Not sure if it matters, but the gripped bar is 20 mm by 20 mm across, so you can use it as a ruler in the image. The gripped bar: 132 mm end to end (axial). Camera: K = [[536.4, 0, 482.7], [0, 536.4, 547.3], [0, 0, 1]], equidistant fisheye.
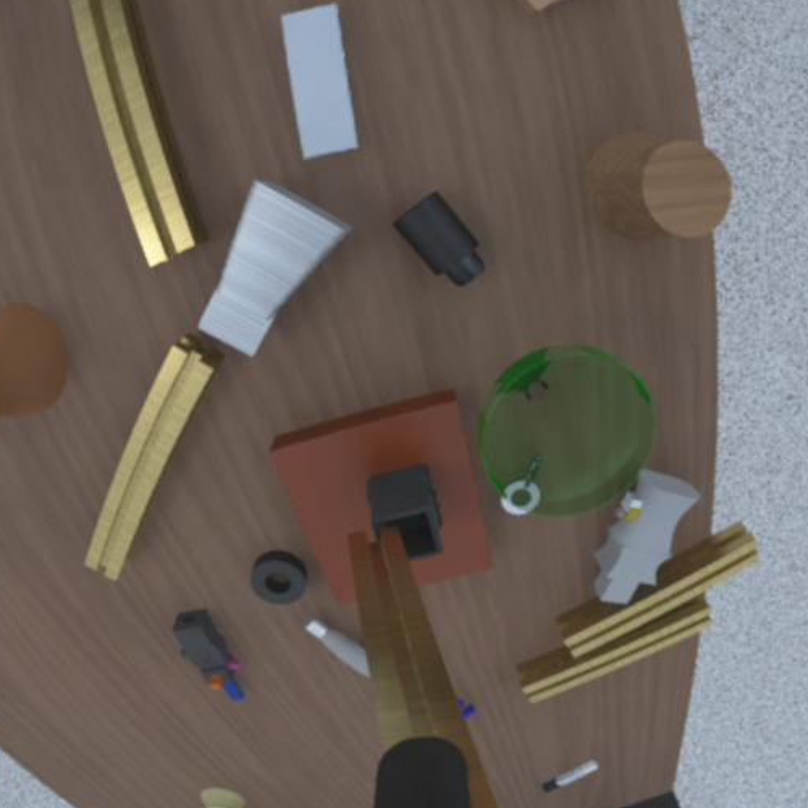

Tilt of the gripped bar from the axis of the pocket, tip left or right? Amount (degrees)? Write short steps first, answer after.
Tip at x=375, y=551
50 mm back along its center line: x=392, y=624
If it were straight, that would be at x=376, y=642
The difference has a component of 17.3 px right
At about 3.05 px/mm, that's 17.3 / 3.05 = 5.7 mm
Its back end leans asin(5.7 / 50) = 7° that way, so its tip points left
Answer: left, 7 degrees

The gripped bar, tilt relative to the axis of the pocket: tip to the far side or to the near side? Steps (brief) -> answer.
Tip at x=375, y=551
50 mm back along its center line: x=392, y=624
If it were straight, that would be at x=376, y=642
The difference has a component of 15.3 px to the near side
At about 2.13 px/mm, that's 15.3 / 2.13 = 7.2 mm
Its back end leans asin(7.2 / 50) = 8° that way, so its tip points to the far side
Answer: far side

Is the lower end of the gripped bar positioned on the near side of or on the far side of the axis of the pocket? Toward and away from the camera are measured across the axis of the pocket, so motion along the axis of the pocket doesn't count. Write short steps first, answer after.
Tip at x=375, y=551, pocket at x=407, y=537
Gap along the axis ≈ 4.4 mm
Pushed straight in, it lands at x=374, y=545
Its miss has a component of 5.5 px to the far side
Scale that way ≈ 1.99 px/mm
Offset = 5.5 / 1.99 = 2.8 mm
Answer: far side

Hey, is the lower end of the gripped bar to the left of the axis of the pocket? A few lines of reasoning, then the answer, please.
Tip at x=375, y=551, pocket at x=407, y=537
Gap along the axis ≈ 4.4 mm
Pushed straight in, it lands at x=374, y=545
Its miss has a component of 33.1 px left
Scale that way ≈ 2.45 px/mm
Offset = 33.1 / 2.45 = 13.5 mm
Answer: yes

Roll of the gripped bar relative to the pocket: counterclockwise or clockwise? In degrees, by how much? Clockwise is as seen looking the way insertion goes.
clockwise, 10 degrees

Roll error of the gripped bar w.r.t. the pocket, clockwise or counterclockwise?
clockwise
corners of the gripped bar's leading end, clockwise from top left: x=346, y=533, x=396, y=525, x=401, y=568, x=354, y=576
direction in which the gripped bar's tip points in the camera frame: [-0.28, -0.47, 0.84]
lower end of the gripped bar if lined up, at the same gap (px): x=408, y=544
